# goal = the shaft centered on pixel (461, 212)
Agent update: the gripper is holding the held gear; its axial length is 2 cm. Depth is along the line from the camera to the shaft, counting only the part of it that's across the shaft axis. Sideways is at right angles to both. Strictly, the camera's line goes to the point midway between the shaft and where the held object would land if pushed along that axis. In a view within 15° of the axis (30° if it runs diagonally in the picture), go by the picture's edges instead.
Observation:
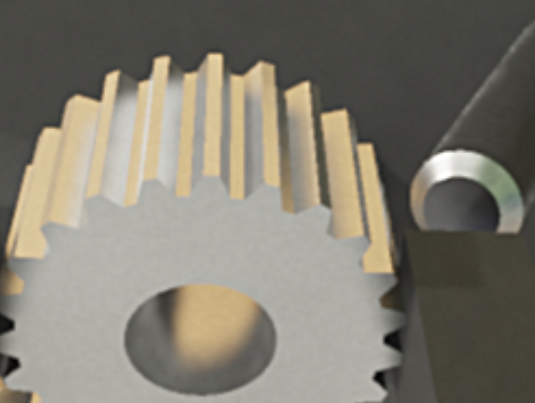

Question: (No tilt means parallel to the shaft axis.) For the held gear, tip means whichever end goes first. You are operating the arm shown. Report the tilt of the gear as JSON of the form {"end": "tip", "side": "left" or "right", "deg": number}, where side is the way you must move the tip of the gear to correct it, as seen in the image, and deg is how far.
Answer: {"end": "tip", "side": "right", "deg": 27}
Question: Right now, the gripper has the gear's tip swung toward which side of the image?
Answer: Left
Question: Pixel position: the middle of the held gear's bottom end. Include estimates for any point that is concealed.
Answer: [205, 209]
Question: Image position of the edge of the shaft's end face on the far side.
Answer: [437, 237]
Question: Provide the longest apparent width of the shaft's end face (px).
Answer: 81 px
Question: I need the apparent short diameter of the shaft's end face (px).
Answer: 70 px
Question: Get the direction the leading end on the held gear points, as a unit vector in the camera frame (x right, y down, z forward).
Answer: [-0.04, -0.55, 0.83]
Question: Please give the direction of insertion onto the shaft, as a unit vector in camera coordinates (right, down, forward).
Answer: [0.38, -0.34, 0.86]
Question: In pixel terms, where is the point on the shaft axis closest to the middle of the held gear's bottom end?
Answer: [431, 260]
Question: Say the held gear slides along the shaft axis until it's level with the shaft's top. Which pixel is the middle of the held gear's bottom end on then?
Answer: [250, 167]
